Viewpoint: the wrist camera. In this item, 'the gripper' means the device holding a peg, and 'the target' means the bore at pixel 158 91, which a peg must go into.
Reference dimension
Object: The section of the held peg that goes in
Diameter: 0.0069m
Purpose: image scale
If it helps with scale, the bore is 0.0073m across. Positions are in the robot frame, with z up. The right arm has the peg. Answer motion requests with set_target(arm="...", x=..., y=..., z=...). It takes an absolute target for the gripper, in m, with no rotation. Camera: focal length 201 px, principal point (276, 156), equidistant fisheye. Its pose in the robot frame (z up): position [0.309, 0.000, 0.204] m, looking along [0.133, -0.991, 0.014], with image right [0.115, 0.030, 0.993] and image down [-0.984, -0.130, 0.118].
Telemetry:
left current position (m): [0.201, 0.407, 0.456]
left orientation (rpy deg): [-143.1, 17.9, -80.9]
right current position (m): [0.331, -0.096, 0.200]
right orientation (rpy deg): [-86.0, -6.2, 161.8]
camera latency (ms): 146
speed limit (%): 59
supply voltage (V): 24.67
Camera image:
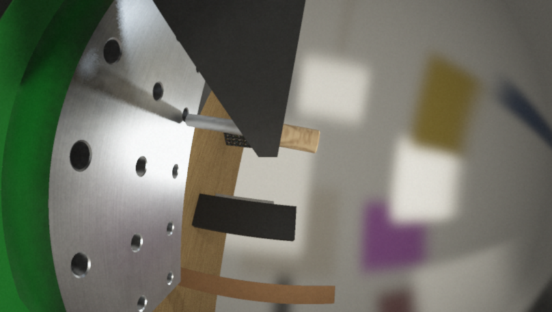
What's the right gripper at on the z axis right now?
0.200

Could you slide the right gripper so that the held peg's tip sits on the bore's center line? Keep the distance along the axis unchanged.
set_target(arm="right", x=0.334, y=-0.066, z=0.200)
